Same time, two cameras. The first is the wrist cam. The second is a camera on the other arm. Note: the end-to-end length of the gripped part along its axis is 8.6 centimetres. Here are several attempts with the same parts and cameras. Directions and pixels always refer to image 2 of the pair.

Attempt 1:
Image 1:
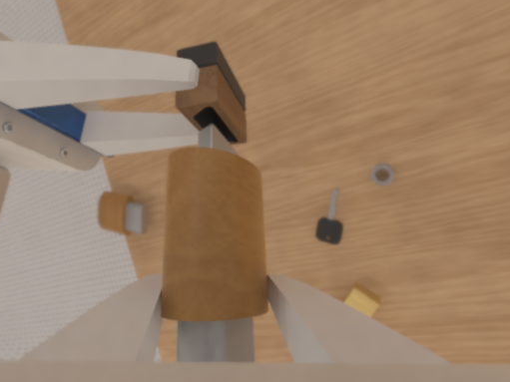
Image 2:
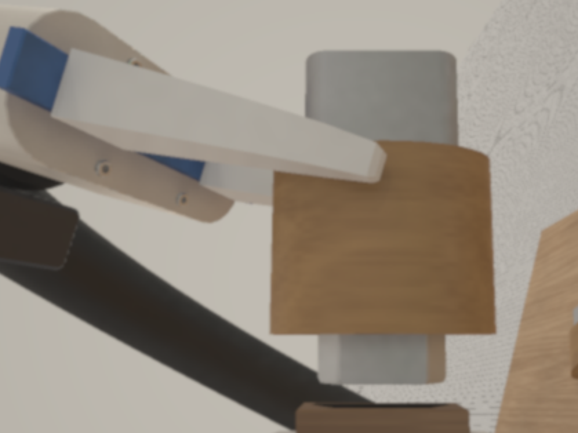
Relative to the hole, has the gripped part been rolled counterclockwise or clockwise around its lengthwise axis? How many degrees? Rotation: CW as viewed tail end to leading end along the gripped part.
0 degrees
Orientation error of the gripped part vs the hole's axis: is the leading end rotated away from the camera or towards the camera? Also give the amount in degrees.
0 degrees
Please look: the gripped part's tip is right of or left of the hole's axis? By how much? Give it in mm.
Right, 0.4 mm
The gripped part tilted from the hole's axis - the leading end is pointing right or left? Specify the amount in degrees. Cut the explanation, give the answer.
0 degrees
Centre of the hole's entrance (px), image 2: (381, 405)
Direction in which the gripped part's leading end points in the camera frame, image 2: [0.00, 0.99, -0.13]

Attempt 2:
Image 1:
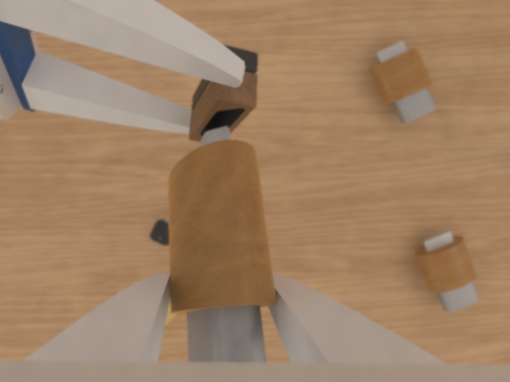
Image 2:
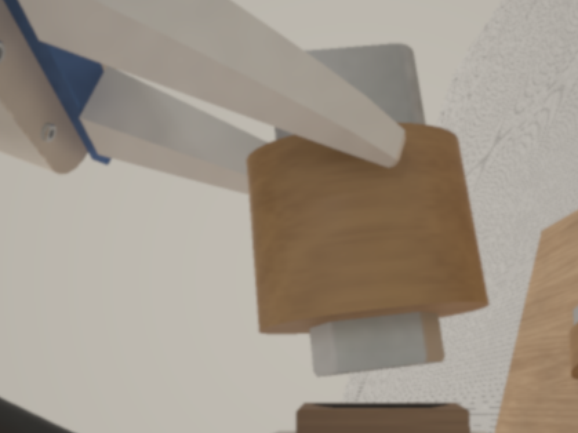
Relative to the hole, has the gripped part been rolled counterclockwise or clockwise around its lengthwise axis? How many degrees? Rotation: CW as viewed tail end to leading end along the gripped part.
Counterclockwise, 2 degrees
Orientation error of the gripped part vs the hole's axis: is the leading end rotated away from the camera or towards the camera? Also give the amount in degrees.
Towards, 6 degrees
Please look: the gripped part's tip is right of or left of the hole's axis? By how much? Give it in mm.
Right, 0.1 mm
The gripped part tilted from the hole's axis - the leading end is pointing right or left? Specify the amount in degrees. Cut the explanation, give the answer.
Right, 7 degrees
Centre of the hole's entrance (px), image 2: (381, 405)
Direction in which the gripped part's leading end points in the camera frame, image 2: [0.12, 0.96, -0.23]

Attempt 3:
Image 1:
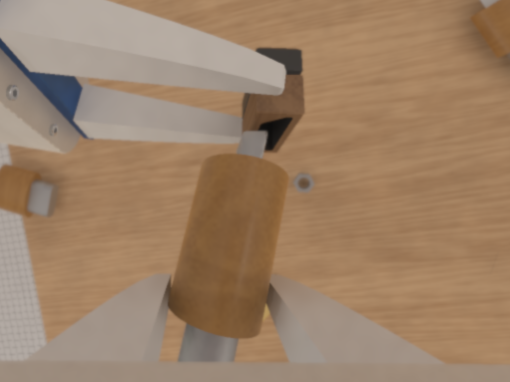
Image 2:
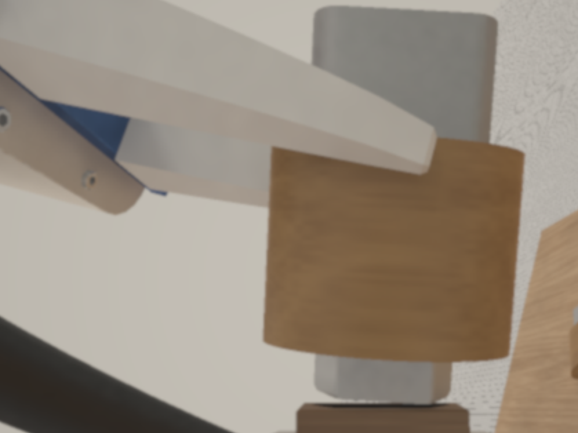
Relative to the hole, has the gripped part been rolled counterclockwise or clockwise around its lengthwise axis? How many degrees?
0 degrees
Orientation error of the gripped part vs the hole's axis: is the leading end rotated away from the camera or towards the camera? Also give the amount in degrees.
Away, 11 degrees
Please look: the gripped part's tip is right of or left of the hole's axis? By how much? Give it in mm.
Right, 0.3 mm
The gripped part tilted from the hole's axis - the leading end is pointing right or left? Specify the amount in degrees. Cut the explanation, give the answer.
Left, 4 degrees
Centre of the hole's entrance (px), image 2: (381, 405)
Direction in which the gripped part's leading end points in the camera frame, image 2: [-0.06, 1.00, 0.07]

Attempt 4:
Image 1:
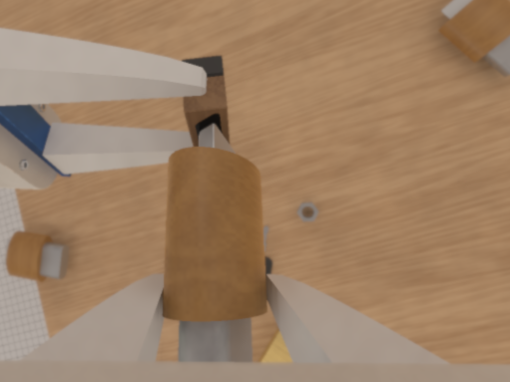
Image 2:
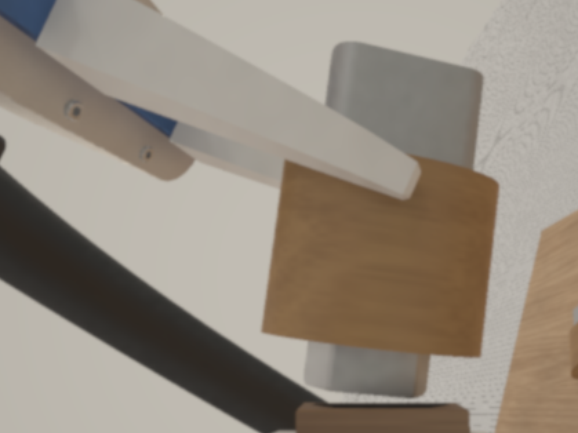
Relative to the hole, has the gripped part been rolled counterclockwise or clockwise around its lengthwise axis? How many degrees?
Counterclockwise, 12 degrees
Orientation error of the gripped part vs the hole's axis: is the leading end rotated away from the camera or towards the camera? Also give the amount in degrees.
Away, 4 degrees
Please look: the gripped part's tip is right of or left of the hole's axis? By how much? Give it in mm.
Left, 3.2 mm
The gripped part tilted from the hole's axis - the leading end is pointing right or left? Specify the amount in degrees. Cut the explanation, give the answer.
Left, 7 degrees
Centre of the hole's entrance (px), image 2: (381, 405)
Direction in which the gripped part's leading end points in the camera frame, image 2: [-0.12, 0.99, -0.06]
